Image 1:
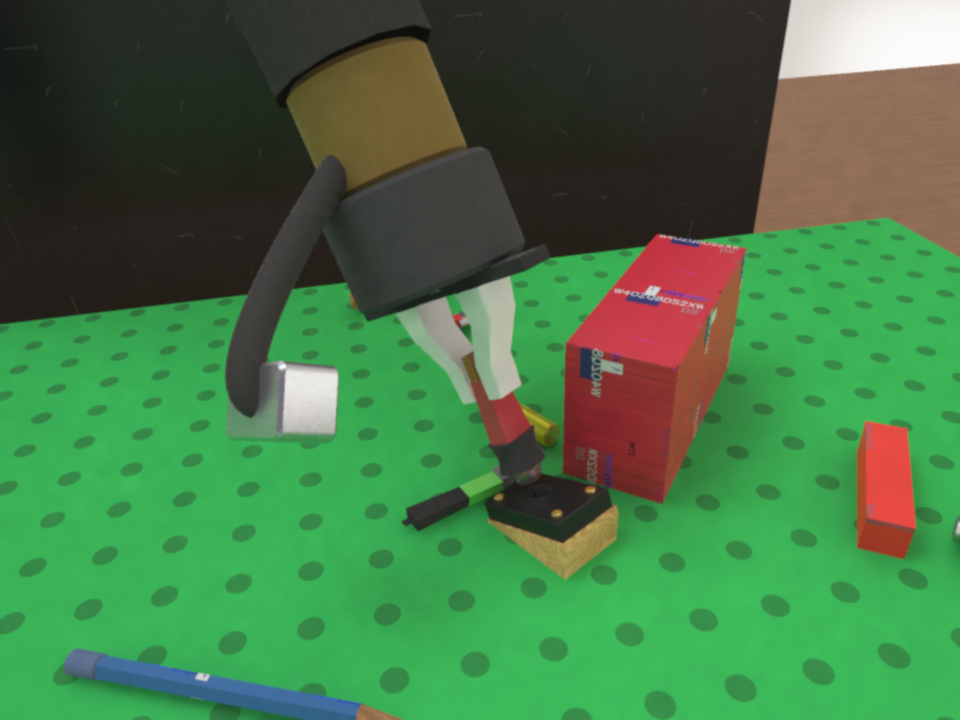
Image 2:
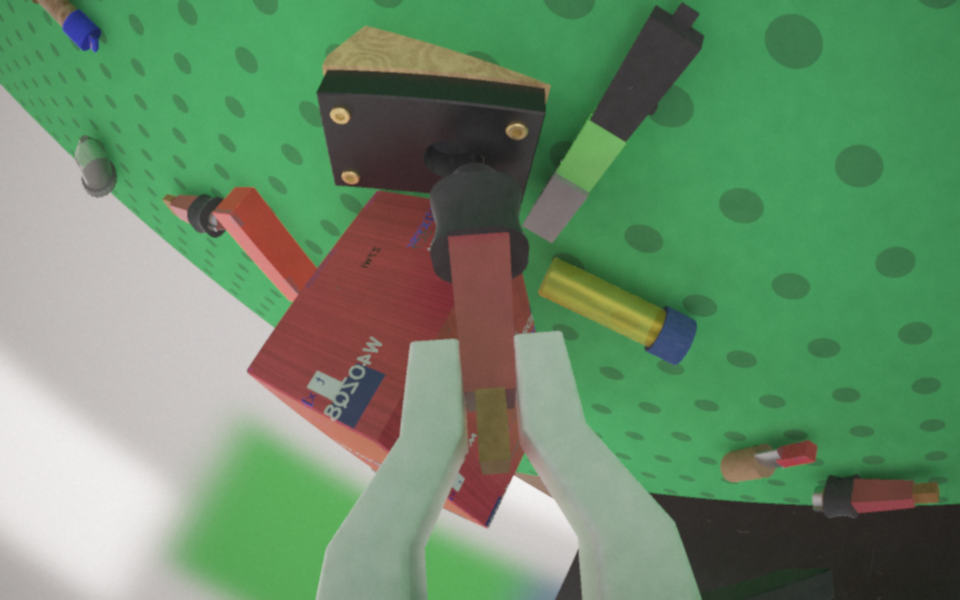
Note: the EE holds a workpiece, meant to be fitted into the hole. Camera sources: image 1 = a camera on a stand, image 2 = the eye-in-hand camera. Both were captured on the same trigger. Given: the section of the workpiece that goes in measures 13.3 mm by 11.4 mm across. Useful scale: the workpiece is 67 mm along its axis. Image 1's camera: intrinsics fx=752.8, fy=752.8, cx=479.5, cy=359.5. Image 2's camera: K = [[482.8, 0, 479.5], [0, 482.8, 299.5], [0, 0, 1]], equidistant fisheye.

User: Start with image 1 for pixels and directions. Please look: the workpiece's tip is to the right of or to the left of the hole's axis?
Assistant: left

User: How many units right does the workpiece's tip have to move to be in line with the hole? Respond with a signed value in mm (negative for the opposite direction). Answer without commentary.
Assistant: +2.7

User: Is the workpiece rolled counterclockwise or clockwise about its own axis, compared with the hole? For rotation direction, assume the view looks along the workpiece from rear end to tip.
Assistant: counterclockwise

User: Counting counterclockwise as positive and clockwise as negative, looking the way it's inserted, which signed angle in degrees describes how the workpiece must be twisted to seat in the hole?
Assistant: -8°

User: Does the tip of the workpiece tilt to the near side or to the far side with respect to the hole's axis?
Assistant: near side

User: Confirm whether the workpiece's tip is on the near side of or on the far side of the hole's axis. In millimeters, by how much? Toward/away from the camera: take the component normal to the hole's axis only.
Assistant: far side, 6.1 mm

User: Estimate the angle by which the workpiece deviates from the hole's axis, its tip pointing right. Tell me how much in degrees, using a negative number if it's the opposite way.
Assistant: +6

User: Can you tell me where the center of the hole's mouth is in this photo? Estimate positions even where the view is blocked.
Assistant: (538,490)

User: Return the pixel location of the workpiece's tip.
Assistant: (529,479)

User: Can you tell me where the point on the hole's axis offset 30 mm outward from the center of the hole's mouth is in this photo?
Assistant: (521,433)

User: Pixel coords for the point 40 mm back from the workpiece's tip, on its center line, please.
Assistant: (497,404)

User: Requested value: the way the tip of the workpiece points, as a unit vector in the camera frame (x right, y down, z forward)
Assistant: [0.38, 0.91, 0.17]

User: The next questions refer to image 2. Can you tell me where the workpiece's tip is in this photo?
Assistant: (474,178)

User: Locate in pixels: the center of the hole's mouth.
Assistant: (449,159)

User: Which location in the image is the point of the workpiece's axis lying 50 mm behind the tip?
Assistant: (489,377)

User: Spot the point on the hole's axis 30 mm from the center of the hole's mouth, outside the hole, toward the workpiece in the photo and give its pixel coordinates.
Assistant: (434,263)

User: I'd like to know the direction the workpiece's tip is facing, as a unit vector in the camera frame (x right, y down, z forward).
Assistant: [-0.06, -0.87, 0.48]

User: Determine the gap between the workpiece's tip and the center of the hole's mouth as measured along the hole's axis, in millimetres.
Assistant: 4.1 mm

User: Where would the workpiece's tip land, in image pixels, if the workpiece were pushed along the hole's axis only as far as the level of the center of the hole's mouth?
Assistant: (475,166)

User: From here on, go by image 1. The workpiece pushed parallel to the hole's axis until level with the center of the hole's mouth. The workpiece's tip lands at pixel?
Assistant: (531,487)

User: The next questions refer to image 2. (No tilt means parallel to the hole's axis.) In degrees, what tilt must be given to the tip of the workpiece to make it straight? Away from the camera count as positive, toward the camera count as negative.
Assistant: -2°

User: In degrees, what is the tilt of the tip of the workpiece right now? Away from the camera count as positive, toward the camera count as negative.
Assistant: +2°

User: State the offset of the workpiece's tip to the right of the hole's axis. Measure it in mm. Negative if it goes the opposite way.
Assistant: +6.5

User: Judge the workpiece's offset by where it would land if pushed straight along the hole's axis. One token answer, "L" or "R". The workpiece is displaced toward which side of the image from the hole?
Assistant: R

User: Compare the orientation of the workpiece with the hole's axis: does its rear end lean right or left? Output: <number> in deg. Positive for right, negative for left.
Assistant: +7
